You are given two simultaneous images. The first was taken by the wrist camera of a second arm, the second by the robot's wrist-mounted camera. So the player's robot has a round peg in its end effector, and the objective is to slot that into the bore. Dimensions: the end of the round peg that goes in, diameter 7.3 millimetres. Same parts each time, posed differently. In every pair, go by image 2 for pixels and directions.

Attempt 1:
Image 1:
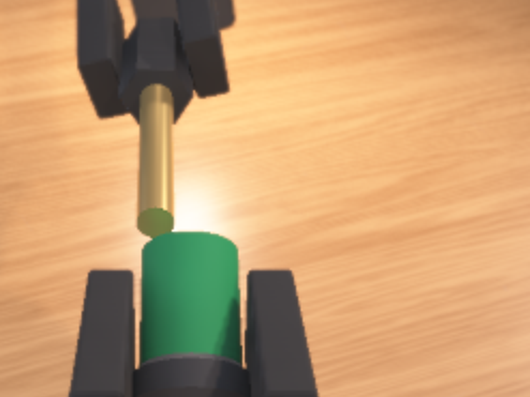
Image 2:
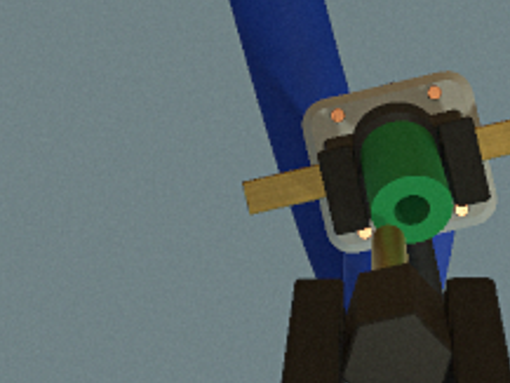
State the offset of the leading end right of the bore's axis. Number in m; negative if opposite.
-0.006

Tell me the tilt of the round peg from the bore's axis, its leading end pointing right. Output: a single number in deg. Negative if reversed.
1

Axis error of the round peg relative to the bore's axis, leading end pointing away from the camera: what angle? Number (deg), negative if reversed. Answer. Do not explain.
24
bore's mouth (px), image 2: (412, 210)
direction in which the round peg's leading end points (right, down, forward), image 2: [0.00, -0.17, 0.99]
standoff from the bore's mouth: 0.005 m

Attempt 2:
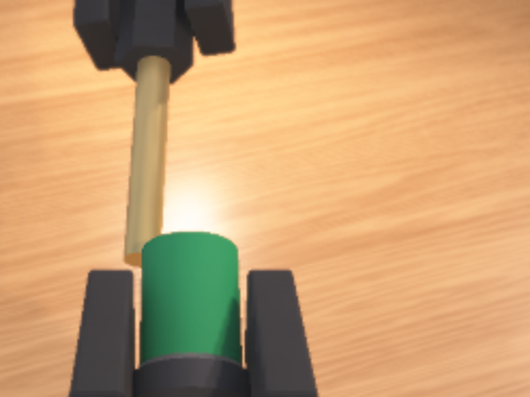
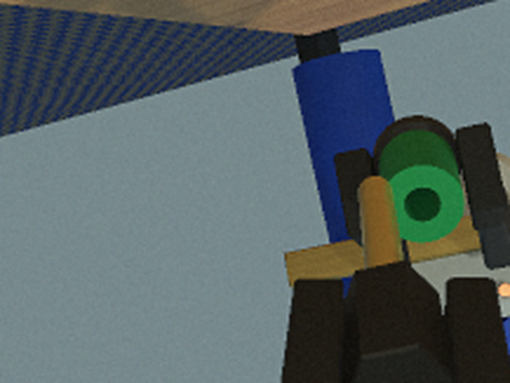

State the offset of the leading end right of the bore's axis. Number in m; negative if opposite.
-0.010

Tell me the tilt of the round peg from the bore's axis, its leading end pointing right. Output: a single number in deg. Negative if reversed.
-2

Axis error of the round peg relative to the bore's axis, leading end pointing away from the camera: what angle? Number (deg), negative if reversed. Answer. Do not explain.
-2
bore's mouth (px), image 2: (422, 204)
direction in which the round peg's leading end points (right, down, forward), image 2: [-0.05, -0.38, 0.92]
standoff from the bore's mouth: 0.001 m

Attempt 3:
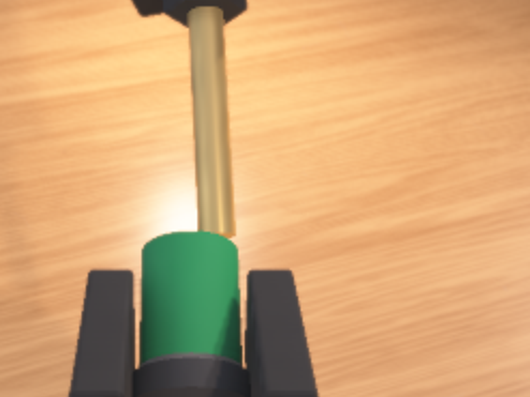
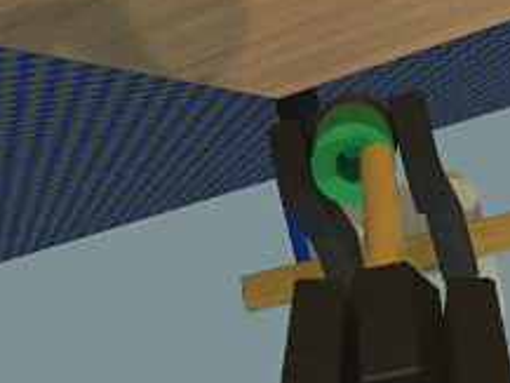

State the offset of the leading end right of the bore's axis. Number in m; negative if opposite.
0.005

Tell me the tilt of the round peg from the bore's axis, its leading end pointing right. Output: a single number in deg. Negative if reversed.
-2

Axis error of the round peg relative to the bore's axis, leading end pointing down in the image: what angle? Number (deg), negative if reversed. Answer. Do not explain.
-17
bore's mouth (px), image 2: (353, 164)
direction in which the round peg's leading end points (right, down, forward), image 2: [-0.05, -0.52, 0.86]
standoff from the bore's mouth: 0.004 m

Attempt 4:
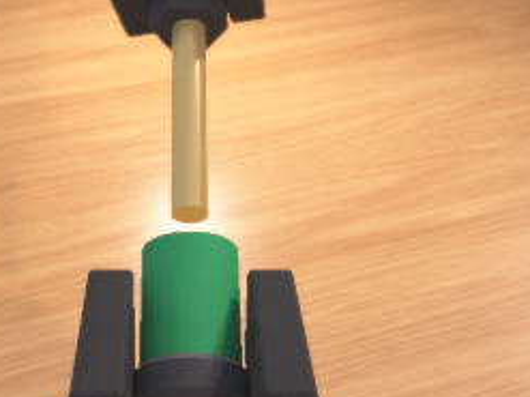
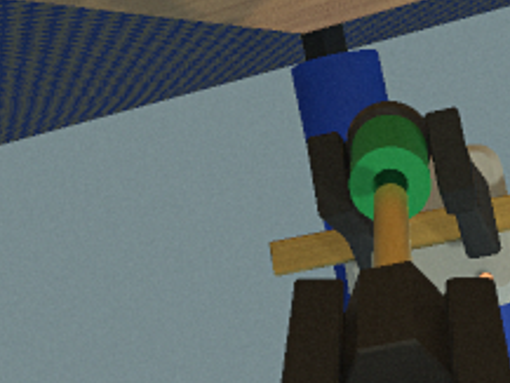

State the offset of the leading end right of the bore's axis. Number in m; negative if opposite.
0.000

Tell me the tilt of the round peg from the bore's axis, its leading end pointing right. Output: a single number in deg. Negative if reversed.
0

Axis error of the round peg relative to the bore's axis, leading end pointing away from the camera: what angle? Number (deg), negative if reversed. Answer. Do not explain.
0
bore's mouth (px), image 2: (390, 185)
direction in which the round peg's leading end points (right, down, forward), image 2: [0.00, -0.35, 0.94]
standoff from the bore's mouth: 0.008 m

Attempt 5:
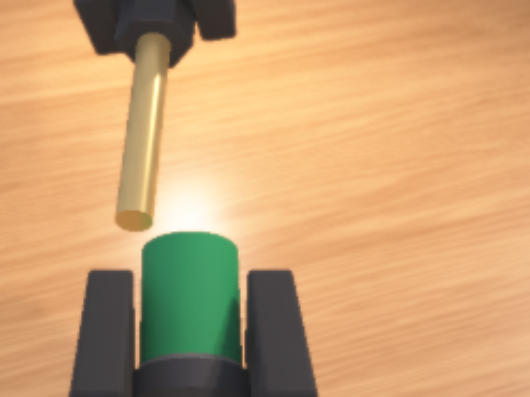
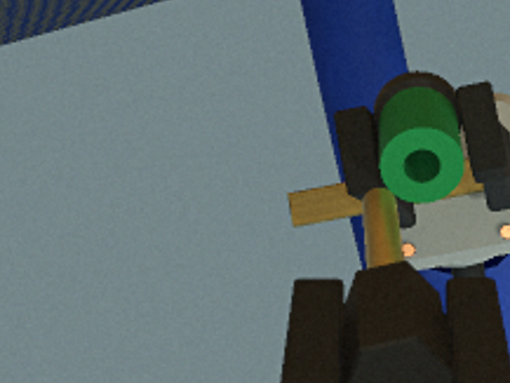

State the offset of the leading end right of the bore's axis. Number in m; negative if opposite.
-0.010

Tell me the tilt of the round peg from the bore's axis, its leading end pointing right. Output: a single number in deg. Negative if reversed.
-3

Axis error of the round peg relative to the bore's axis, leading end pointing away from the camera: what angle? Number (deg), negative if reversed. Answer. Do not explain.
7
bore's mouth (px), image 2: (422, 166)
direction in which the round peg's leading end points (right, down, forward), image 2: [-0.04, -0.33, 0.94]
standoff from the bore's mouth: 0.004 m
